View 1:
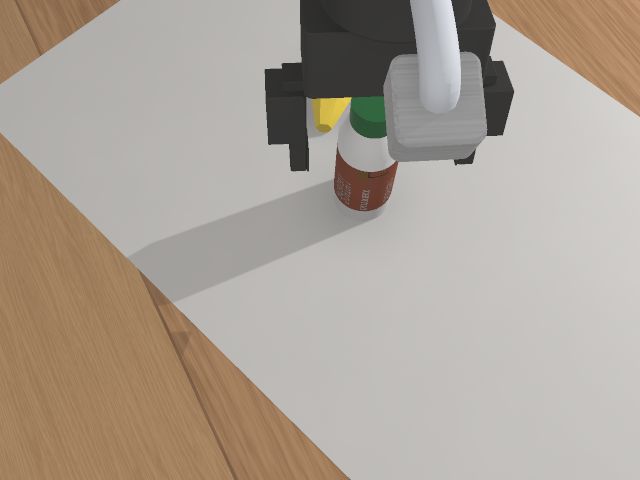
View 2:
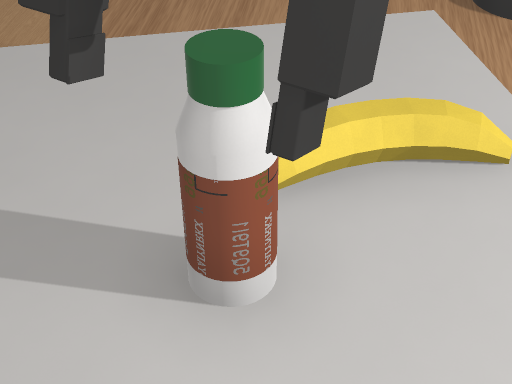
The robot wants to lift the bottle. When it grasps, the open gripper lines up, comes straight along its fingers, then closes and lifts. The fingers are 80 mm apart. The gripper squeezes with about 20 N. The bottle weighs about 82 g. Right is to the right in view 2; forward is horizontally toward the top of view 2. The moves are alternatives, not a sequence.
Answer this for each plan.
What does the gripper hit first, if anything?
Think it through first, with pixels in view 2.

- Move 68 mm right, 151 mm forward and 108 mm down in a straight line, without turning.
Path of the gripper's tip: [176, 110] to [327, 133]
Height above the table: 100 mm to -8 mm
After 153 mm, a finger hits the banana at [381, 148].
Answer: The banana

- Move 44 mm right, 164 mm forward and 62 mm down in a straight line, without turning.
Path of the gripper's tip: [176, 110] to [288, 53]
Height above the table: 100 mm to 38 mm
Nothing is in the way.
Answer: Nothing

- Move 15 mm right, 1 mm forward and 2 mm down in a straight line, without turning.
Path of the gripper's tip: [176, 110] to [221, 114]
Height above the table: 100 mm to 98 mm
Nothing is in the way.
Answer: Nothing

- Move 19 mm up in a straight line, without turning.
Path of the gripper's tip: [176, 110] to [172, 59]
Height above the table: 100 mm to 119 mm
Nothing is in the way.
Answer: Nothing
